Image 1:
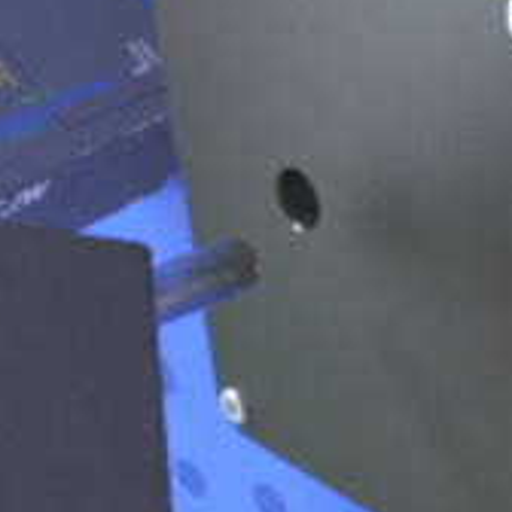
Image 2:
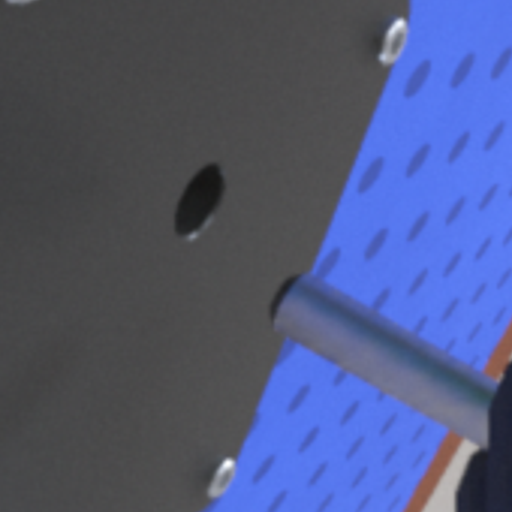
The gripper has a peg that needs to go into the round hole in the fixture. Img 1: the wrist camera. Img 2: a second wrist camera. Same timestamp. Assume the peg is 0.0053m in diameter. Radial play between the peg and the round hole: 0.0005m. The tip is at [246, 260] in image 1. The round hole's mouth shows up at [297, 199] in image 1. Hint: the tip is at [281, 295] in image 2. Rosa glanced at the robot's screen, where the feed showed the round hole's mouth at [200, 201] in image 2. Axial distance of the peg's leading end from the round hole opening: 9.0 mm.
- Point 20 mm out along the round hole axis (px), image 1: [125, 276]
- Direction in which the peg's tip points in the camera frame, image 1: [0.78, -0.36, 0.52]
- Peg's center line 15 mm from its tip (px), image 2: [455, 395]
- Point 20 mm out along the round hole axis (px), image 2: [434, 323]
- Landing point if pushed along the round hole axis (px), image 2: [174, 239]
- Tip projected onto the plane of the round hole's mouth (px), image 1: [320, 226]
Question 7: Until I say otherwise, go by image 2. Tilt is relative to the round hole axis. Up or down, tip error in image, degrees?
Up 3°
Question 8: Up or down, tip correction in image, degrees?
Down 3°
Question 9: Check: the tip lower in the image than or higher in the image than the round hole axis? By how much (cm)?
Lower, 0.4 cm
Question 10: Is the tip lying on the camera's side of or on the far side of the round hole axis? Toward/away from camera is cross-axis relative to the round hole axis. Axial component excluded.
Camera's side
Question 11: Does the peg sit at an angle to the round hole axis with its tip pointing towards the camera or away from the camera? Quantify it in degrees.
Towards, 6°
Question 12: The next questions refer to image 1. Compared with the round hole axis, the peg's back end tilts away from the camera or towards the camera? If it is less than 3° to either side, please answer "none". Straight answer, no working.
Towards
